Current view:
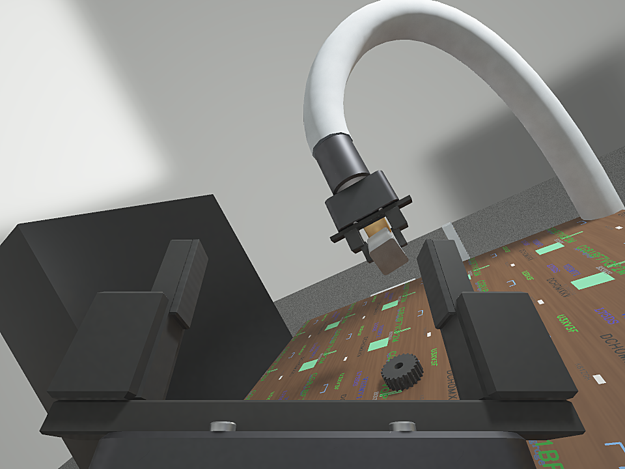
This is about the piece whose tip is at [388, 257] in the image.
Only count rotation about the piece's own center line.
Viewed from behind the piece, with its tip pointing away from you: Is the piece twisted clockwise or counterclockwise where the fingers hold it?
clockwise

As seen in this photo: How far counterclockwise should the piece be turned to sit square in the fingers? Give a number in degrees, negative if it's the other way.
-7
